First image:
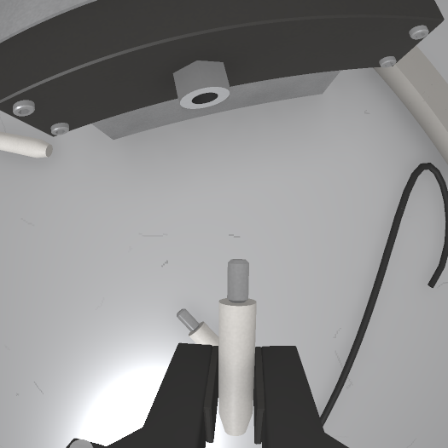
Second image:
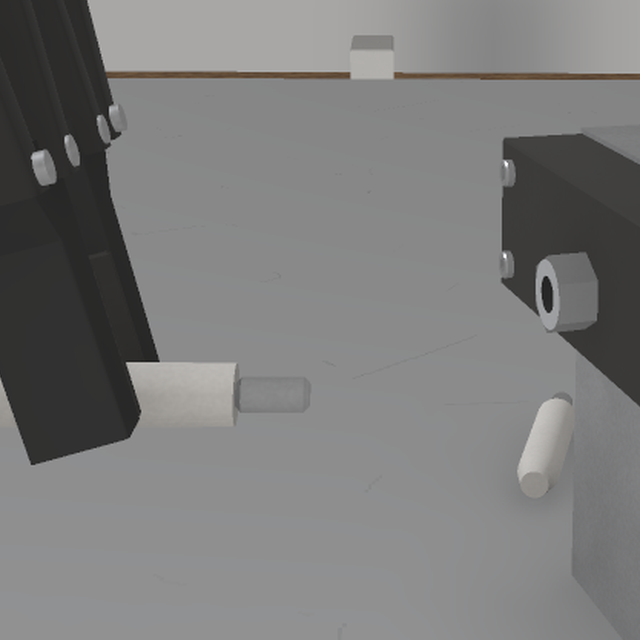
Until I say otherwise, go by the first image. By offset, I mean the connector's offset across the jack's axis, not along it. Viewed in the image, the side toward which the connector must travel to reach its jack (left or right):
Right

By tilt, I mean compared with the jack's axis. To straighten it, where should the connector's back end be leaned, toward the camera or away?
It should be leaned away from the camera.

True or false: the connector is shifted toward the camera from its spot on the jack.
False

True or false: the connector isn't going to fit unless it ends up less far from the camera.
True

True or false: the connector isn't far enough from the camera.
False

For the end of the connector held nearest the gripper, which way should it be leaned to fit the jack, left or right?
right

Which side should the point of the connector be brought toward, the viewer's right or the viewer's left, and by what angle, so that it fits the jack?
The viewer's left, 14.6°
